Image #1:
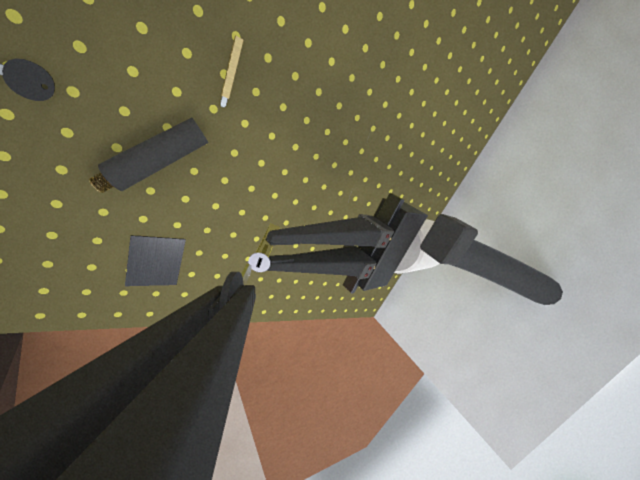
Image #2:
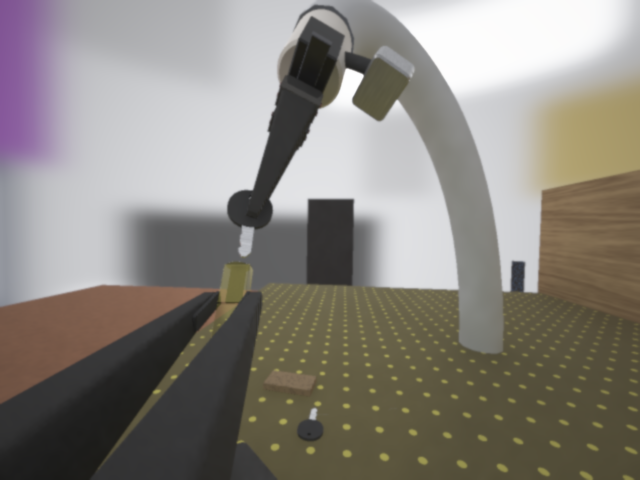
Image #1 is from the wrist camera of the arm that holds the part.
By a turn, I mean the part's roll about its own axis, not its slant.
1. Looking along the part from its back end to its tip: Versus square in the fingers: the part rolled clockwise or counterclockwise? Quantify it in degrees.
4° clockwise
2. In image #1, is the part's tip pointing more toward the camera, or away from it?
away
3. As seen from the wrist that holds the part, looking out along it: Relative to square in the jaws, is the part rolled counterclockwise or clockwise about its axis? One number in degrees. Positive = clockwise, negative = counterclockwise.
4
